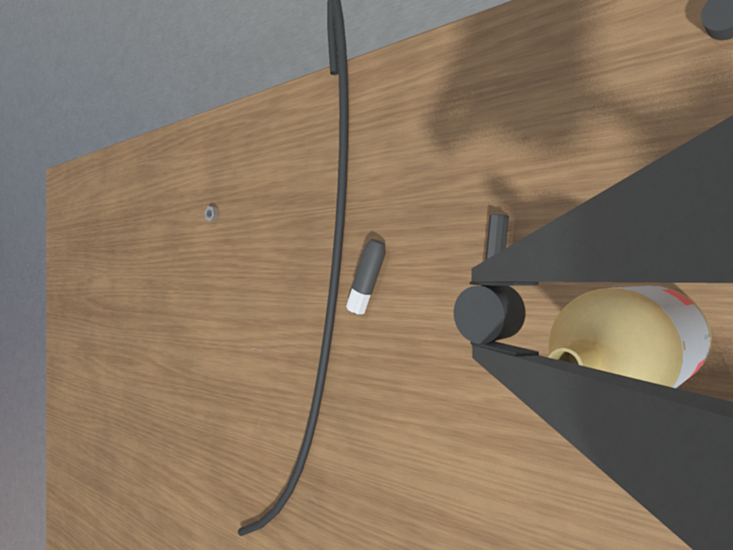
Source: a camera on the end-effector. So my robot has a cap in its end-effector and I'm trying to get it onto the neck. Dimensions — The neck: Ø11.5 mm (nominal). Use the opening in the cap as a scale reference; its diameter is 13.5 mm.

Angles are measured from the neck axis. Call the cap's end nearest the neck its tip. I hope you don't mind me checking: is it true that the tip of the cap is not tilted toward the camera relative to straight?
No
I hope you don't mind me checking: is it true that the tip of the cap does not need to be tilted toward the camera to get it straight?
Yes
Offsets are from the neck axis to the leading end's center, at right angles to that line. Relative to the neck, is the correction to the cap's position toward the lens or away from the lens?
Toward the lens
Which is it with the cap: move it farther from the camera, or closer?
Move it closer to the camera, 7.6 mm.
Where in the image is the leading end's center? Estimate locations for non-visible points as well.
(500, 311)
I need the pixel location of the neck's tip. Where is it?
(563, 366)
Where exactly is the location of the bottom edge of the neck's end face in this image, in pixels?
(569, 384)
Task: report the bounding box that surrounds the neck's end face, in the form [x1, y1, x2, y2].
[546, 347, 582, 384]
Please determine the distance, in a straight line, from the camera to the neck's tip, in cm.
18.2 cm
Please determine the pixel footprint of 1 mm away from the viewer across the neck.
3.1
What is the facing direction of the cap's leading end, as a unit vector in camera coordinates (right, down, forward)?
[0.69, -0.03, 0.73]
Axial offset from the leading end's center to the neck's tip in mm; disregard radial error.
17.5 mm
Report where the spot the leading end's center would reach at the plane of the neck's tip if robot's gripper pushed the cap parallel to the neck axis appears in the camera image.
(524, 308)
